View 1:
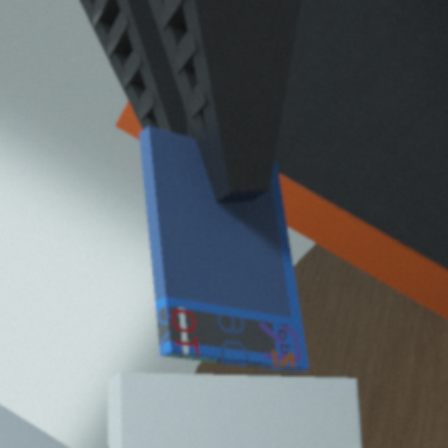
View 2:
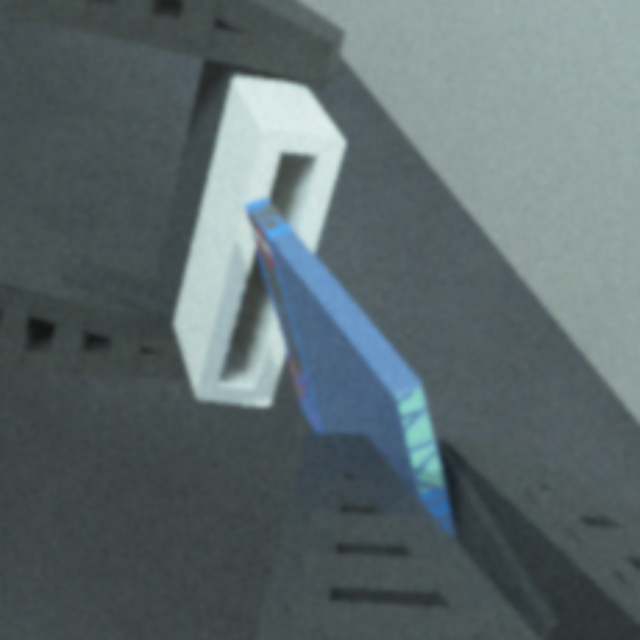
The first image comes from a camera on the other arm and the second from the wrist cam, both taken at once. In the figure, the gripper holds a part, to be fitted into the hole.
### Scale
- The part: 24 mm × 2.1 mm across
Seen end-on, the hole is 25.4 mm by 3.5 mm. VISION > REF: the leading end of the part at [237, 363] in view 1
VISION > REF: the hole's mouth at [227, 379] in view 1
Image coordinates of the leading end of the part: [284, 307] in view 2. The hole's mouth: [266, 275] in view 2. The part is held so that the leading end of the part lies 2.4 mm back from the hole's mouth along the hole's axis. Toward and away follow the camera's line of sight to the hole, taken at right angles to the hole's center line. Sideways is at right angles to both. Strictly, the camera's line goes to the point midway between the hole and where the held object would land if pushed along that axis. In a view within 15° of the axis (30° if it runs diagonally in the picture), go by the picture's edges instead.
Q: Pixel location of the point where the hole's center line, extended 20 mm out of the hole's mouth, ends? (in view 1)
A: [222, 230]

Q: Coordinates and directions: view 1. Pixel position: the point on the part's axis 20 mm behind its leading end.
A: [220, 224]

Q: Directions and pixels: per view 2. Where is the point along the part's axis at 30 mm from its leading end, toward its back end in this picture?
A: [427, 504]

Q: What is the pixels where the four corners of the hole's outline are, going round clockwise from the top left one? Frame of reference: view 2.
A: [281, 152], [318, 157], [253, 387], [219, 383]

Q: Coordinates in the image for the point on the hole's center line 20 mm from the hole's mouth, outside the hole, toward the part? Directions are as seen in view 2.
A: [322, 396]

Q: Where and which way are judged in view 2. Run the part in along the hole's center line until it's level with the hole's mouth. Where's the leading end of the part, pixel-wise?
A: [278, 294]

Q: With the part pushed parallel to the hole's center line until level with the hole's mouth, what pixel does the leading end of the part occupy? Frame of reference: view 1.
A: [238, 381]

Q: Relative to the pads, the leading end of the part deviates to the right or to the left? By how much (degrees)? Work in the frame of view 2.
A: left, 9.8°

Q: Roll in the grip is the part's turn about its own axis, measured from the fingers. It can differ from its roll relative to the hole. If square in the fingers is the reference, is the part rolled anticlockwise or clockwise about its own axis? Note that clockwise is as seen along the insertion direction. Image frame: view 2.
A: anticlockwise

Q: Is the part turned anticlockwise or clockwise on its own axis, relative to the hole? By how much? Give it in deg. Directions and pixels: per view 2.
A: anticlockwise, 27.2°

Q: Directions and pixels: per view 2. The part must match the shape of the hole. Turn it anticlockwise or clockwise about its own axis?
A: clockwise

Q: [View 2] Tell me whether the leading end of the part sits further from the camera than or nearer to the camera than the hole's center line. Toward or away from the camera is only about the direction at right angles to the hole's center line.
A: further

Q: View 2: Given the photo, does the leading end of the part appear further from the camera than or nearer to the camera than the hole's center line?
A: further

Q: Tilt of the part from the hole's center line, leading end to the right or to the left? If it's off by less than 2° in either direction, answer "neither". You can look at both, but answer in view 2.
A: left

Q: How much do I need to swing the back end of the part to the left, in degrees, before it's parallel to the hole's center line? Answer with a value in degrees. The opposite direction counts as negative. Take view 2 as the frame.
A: 6.3
